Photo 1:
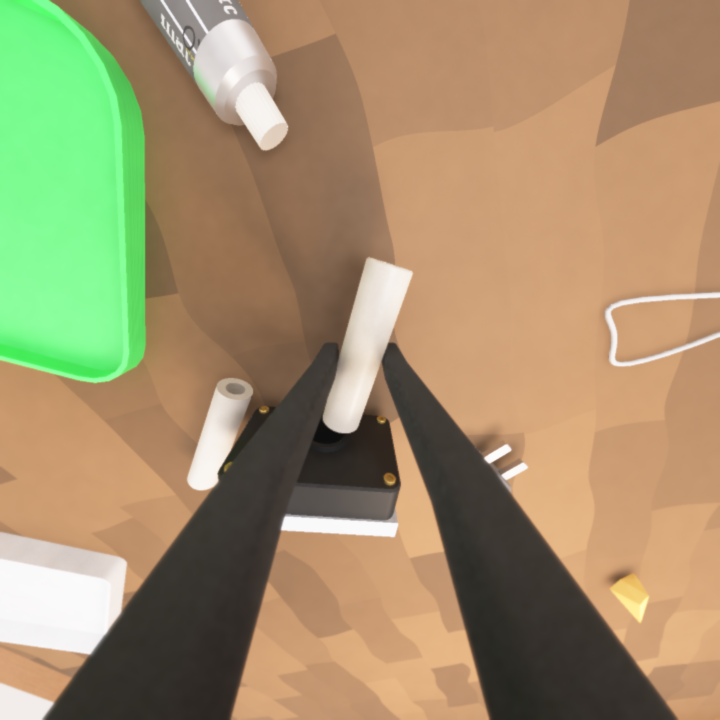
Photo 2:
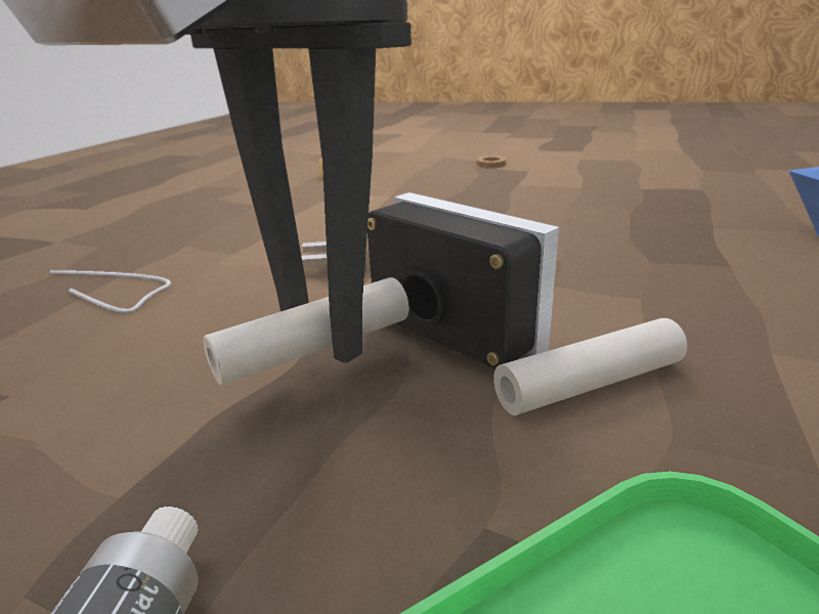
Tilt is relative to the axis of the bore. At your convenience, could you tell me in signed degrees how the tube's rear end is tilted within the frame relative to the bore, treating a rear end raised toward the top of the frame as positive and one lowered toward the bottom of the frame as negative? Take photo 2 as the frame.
+5°
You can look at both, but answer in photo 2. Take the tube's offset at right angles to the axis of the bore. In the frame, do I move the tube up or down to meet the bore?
down
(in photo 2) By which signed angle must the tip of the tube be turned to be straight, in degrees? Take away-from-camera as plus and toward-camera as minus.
+8°
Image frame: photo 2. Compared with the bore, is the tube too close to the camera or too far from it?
Too far
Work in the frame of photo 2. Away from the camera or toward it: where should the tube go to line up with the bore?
Toward it
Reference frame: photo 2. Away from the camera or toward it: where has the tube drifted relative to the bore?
Away from it
